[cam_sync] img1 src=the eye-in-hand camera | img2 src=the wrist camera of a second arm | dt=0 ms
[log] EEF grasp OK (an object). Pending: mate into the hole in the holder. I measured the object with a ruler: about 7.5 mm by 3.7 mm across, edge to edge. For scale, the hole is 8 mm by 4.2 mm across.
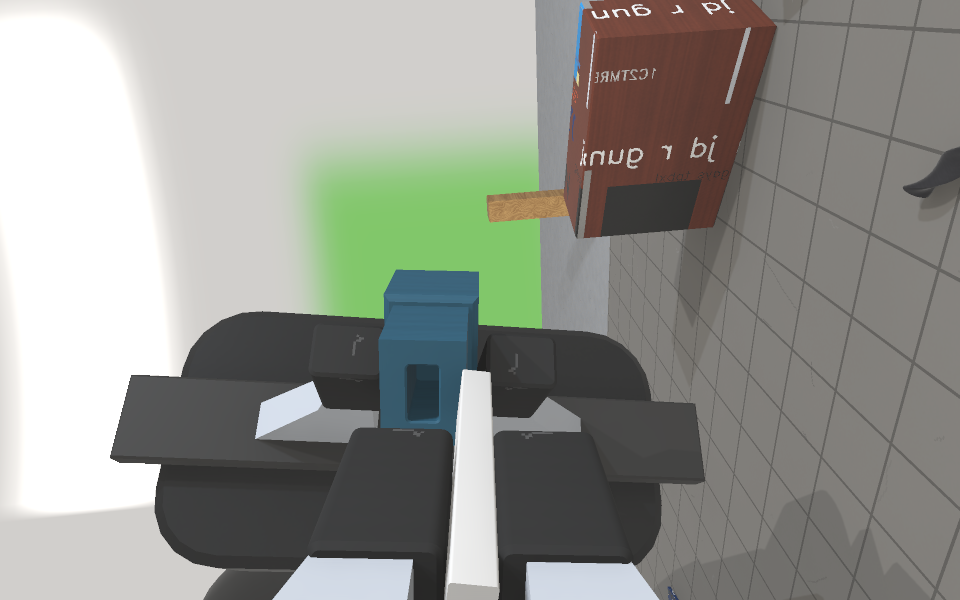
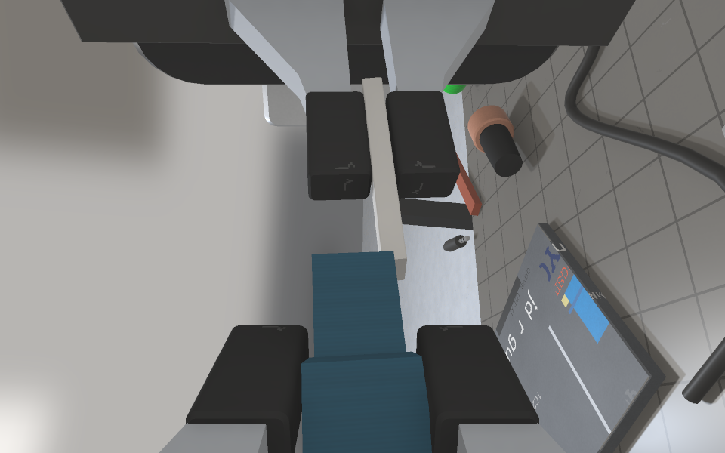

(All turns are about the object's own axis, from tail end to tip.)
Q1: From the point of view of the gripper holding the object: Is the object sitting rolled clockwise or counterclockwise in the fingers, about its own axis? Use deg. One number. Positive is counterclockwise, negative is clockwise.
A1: -5.3
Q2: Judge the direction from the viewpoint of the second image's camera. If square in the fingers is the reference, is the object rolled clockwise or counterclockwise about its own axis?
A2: counterclockwise
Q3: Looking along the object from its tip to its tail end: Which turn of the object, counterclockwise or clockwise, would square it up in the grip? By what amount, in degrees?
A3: clockwise, 5.3°
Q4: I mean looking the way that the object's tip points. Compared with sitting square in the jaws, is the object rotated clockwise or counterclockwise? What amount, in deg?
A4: clockwise, 5.3°
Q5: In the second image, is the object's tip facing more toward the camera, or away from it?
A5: toward
